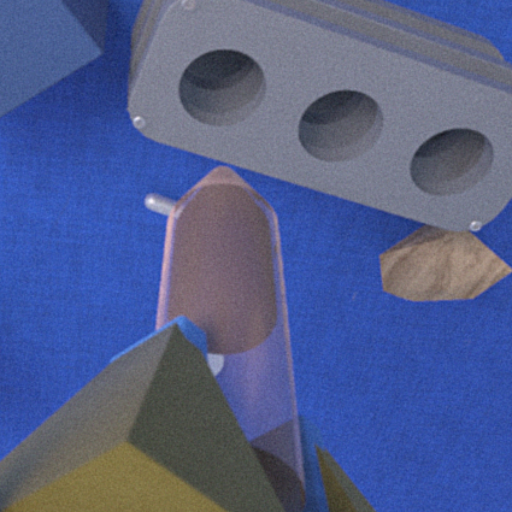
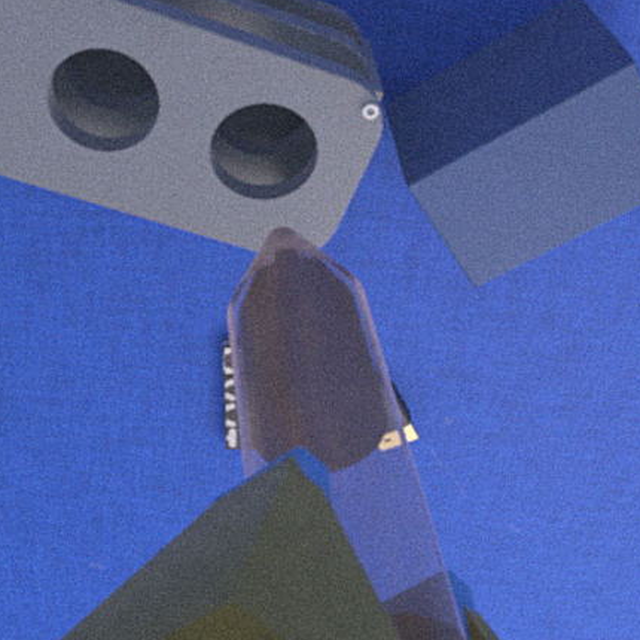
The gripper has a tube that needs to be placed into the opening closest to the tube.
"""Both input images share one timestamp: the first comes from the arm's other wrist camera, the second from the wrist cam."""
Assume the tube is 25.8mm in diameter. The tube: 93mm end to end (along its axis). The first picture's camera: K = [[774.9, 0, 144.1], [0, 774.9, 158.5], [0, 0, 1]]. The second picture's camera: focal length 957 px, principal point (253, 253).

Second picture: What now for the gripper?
Tilt the tube's rear end 5° left and 3° to the near side, pivoting on its tip. Move the tube 3 mm left and 2 mm to the far side. Then guide it straight in.
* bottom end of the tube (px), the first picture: (222, 176)
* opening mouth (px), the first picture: (222, 88)
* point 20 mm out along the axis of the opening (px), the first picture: (228, 123)
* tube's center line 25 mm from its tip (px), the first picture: (222, 234)
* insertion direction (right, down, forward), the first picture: [0.00, -0.56, 0.83]
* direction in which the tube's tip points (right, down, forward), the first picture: [0.09, -0.51, 0.85]
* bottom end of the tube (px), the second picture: (282, 239)
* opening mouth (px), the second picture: (263, 153)
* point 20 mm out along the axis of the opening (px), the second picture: (264, 195)
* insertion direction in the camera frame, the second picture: [0.00, -0.56, 0.83]
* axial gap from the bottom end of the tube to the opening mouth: 42 mm
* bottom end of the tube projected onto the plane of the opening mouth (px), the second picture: (277, 143)
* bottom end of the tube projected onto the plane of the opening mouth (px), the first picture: (210, 96)
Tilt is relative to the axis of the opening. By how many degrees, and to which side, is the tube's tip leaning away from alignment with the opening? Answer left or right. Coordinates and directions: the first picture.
5 degrees, right
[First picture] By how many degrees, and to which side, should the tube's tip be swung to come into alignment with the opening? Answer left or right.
5 degrees, left
